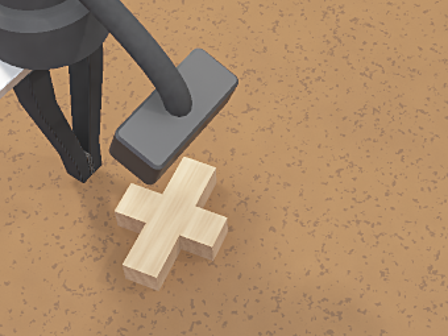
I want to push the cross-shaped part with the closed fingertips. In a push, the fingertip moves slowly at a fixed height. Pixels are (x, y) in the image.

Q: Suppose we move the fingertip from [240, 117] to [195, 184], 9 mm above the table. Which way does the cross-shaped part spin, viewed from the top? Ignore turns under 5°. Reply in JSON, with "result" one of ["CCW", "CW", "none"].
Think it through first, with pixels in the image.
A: In the image, it goes mostly down.
The center of mass is at [171, 221].
The push's line passes through the center of mass.
Pushing down, through the center of mass, slides it with almost no turn.
Answer: {"result": "none"}
